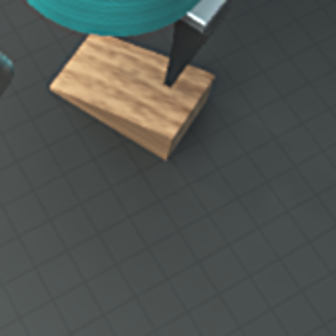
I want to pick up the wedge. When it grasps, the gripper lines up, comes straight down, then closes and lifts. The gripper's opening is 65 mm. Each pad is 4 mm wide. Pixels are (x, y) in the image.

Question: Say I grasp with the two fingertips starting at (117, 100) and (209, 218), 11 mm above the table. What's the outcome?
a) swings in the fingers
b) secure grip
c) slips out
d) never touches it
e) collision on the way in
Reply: e
